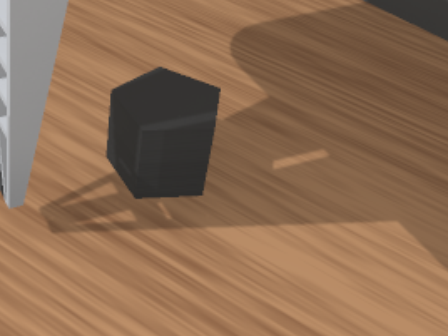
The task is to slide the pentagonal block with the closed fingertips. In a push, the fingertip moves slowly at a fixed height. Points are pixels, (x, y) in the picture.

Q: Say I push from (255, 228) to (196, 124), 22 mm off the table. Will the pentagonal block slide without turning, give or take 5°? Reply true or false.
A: false
